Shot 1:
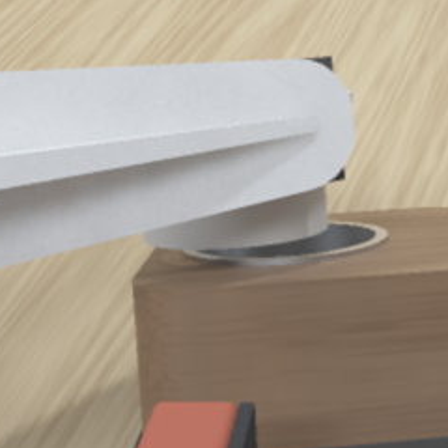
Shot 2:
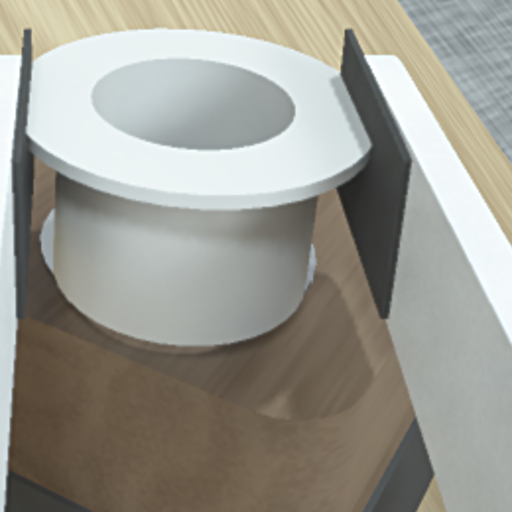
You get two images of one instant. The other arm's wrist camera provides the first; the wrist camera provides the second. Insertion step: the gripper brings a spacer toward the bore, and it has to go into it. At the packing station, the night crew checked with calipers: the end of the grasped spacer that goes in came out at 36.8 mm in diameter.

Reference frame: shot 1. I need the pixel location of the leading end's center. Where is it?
[236, 232]
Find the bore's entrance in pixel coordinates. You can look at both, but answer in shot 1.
[285, 238]
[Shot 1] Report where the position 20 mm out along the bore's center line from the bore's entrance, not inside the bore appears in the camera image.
[280, 143]
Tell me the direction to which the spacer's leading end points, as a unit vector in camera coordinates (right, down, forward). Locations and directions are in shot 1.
[0.05, 1.00, 0.07]
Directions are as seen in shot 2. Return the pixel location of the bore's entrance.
[177, 242]
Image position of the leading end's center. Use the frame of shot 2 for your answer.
[178, 266]
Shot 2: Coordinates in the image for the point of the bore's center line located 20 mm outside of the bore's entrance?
[187, 129]
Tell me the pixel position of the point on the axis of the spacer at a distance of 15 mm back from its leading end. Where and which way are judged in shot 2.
[186, 177]
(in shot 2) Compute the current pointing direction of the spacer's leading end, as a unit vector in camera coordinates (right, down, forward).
[-0.04, 0.91, 0.42]
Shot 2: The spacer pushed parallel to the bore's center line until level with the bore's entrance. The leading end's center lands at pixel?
[177, 283]
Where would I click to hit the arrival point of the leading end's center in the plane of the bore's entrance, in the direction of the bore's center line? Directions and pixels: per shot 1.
[237, 246]
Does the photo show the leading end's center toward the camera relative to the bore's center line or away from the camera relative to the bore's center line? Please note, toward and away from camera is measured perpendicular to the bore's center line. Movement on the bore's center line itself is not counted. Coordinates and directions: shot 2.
Toward
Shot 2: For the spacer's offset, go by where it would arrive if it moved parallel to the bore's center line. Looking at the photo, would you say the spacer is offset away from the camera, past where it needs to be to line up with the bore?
No
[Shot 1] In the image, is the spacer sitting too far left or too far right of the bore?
Left
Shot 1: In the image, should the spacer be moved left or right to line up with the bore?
Right
